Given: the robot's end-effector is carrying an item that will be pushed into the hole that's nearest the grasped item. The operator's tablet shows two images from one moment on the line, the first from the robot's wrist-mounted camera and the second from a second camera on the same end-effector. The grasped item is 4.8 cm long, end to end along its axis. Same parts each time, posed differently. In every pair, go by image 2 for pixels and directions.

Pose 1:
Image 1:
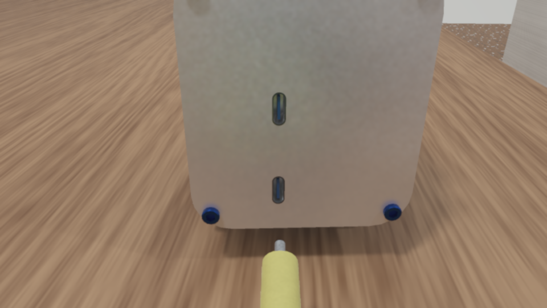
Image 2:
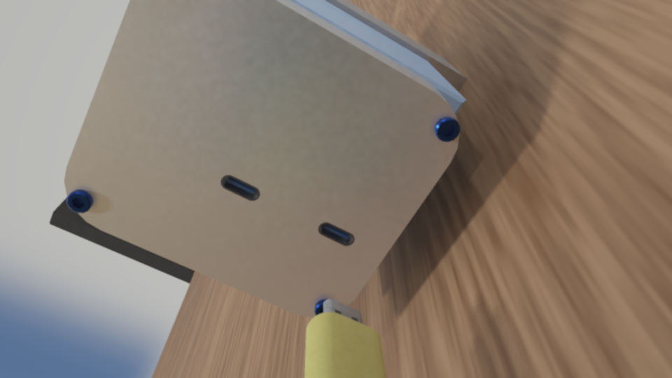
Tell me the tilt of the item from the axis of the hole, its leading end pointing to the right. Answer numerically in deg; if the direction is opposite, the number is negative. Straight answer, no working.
0.4
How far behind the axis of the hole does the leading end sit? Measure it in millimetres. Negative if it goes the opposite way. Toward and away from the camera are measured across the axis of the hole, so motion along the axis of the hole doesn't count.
1
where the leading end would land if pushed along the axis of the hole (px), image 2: (338, 239)

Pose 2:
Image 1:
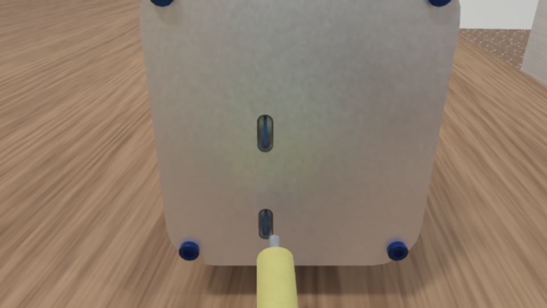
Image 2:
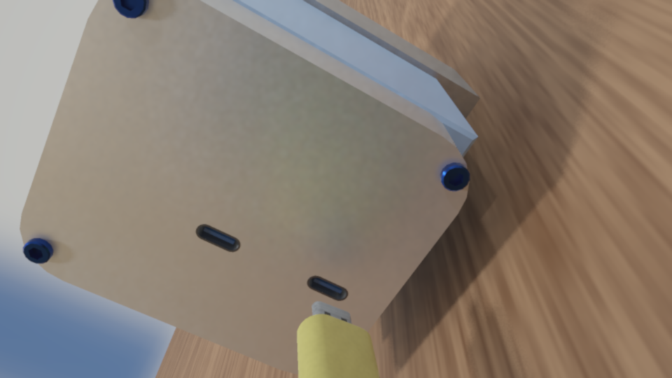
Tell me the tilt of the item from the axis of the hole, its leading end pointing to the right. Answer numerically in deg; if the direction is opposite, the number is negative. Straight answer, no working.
-5.1
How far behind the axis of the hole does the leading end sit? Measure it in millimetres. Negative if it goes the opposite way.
-2
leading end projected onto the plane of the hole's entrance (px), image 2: (331, 280)

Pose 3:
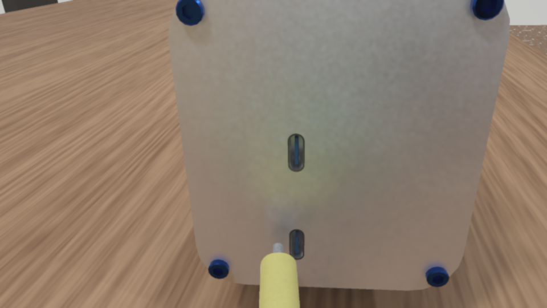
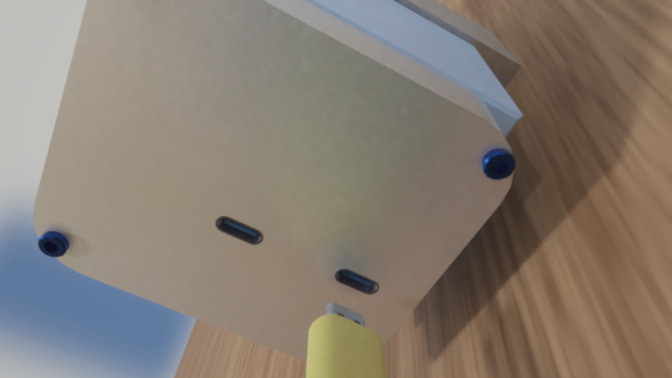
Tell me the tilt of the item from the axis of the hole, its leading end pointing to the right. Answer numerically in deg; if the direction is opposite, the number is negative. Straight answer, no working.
-2.4
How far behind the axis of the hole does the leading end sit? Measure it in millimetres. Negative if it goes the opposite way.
4
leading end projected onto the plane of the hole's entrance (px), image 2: (345, 295)

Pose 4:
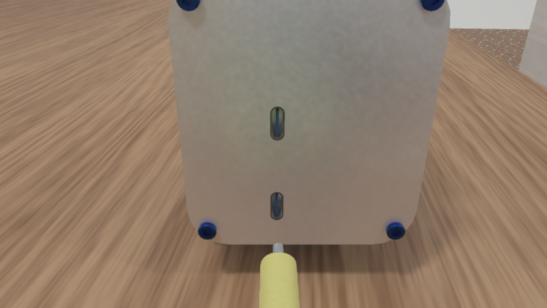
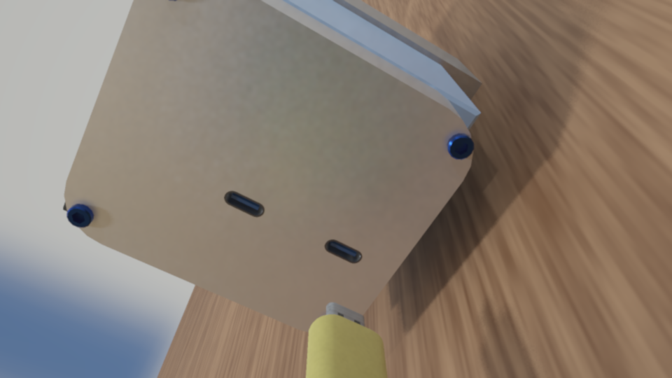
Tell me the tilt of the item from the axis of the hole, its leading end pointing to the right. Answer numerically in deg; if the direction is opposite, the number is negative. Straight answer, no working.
0.0
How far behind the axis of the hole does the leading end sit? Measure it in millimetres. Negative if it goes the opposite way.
0
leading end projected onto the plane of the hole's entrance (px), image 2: (343, 251)
